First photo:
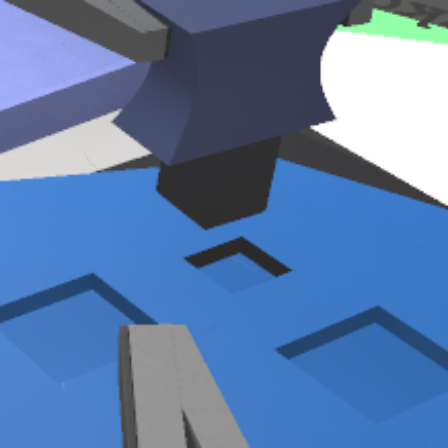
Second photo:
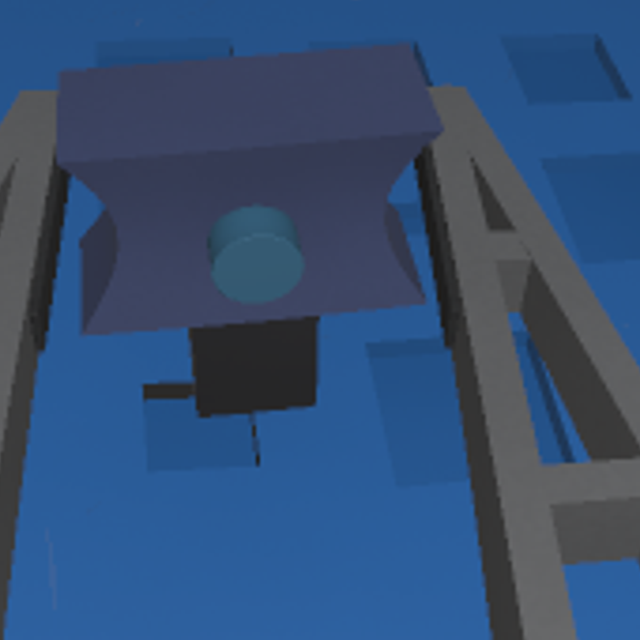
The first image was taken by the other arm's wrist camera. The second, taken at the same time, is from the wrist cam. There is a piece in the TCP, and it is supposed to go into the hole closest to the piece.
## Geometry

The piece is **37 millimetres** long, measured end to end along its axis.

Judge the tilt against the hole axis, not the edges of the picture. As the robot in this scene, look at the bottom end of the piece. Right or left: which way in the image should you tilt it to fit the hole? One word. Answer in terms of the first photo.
right
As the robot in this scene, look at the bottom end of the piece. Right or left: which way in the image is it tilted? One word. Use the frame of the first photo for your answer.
left
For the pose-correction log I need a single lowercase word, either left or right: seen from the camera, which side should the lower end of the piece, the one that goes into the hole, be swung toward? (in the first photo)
right
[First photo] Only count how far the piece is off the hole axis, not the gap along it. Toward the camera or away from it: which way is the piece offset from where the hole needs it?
Toward
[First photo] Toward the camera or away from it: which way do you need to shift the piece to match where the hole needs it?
Away
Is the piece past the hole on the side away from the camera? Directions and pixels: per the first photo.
No
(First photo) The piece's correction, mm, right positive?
5.3 mm
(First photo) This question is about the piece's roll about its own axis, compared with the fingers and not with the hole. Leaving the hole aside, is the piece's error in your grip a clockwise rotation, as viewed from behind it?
No
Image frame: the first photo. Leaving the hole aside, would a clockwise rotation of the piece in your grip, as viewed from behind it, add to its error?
No
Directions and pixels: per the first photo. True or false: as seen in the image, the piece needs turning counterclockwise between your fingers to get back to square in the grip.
False
